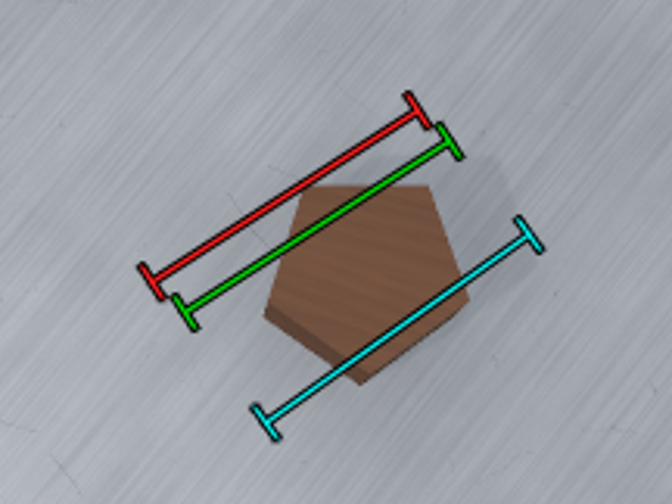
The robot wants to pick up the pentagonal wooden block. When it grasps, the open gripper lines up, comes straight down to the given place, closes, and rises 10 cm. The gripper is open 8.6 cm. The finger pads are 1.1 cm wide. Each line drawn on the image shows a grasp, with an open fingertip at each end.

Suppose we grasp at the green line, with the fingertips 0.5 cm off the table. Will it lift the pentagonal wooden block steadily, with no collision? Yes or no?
No
